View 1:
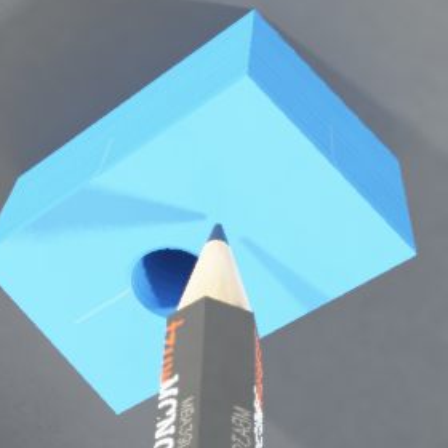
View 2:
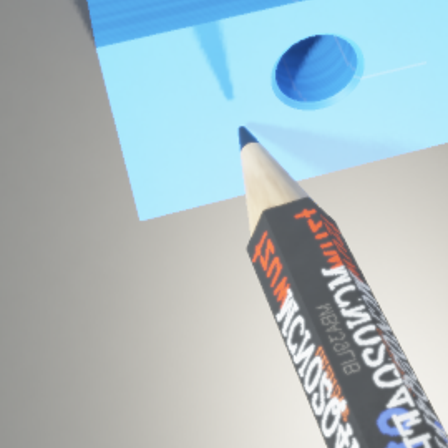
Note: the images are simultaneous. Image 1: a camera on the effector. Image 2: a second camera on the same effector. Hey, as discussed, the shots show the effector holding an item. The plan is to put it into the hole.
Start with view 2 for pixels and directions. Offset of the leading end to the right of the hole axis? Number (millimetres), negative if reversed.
-12

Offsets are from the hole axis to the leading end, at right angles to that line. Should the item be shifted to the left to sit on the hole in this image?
No

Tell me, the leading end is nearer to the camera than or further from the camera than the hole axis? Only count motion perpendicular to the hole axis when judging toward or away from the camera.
further

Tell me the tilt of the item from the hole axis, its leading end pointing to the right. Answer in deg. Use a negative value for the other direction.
-4.5

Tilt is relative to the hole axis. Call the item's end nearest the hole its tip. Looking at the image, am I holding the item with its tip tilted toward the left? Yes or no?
Yes

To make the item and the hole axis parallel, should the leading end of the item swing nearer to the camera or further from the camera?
nearer
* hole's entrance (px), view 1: [173, 287]
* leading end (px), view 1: [218, 226]
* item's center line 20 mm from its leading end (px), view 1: [214, 320]
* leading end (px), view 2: [241, 129]
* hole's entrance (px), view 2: [318, 72]
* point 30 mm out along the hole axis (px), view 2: [388, 238]
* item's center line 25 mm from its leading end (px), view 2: [297, 249]
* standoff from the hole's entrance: 2 mm
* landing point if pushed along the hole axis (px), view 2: [238, 118]
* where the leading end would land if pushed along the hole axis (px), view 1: [219, 220]
